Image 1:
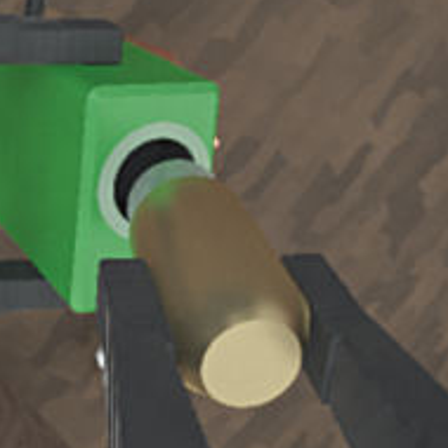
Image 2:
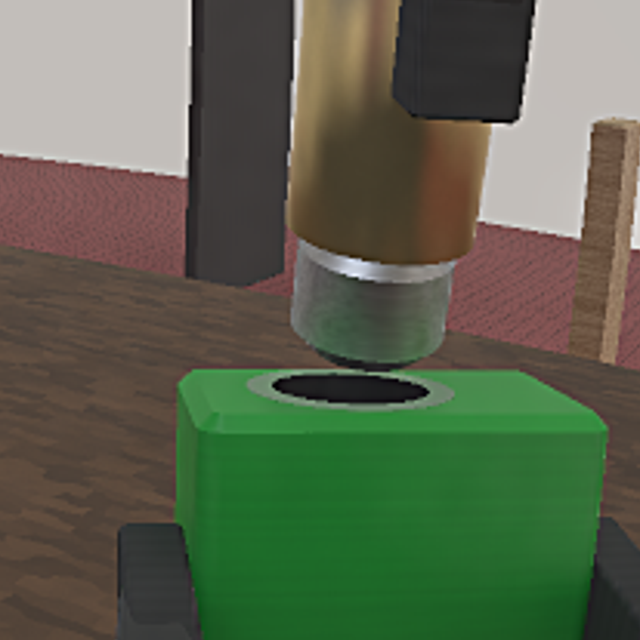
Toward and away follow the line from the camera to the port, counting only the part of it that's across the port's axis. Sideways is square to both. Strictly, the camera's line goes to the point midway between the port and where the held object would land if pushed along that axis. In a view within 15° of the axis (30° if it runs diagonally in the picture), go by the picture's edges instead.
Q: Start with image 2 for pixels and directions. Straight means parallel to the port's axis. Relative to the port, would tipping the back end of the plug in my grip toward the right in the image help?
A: No
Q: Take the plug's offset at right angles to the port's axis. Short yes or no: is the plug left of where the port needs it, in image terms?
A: No
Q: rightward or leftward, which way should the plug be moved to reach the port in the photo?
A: leftward
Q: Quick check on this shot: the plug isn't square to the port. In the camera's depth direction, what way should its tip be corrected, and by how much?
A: Toward the camera, 17.1°
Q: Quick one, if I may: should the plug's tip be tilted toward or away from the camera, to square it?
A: Toward
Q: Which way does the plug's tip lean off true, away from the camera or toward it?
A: Away
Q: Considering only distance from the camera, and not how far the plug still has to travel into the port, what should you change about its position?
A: Move it closer to the camera
